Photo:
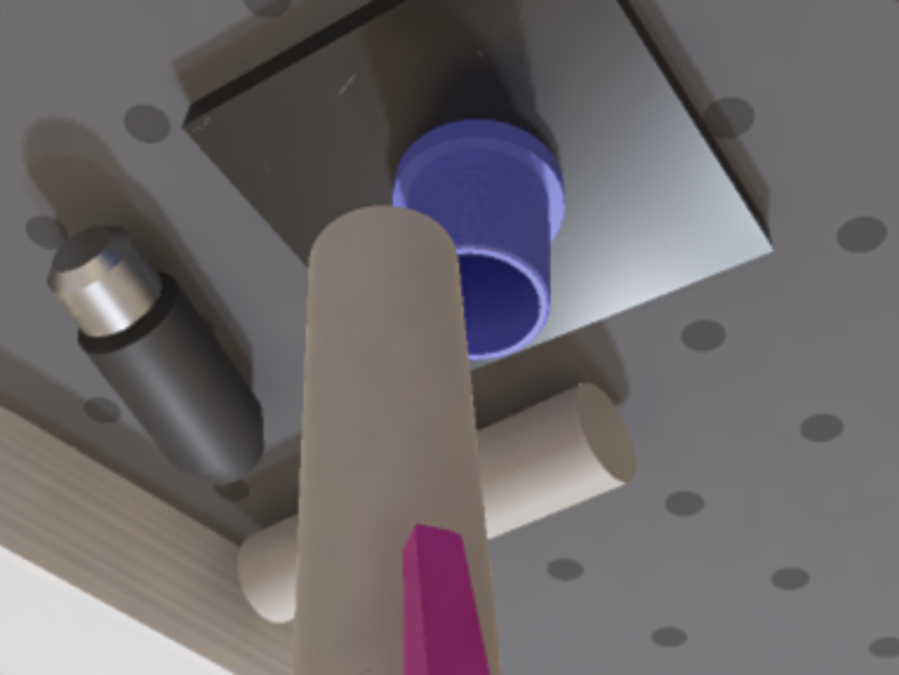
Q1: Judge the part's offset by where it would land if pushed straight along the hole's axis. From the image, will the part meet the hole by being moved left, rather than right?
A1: No
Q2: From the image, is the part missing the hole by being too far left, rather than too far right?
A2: Yes
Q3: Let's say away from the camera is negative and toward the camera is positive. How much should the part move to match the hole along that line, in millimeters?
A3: -14 mm
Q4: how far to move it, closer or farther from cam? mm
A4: farther, 14 mm
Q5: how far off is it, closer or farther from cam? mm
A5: closer, 14 mm
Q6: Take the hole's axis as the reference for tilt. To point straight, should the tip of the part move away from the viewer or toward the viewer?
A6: toward
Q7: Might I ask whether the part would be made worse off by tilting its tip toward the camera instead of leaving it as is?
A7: No
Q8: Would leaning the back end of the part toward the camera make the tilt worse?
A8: Yes
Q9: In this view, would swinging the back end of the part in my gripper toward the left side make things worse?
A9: No
